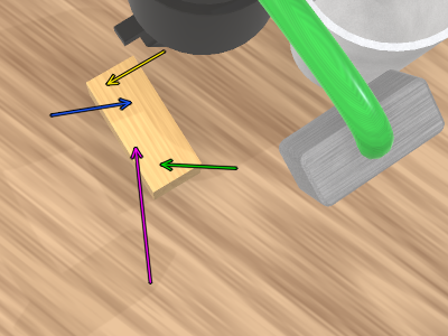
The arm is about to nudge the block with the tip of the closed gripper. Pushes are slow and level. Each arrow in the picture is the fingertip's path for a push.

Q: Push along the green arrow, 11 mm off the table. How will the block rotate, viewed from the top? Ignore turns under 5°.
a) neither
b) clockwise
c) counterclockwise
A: b
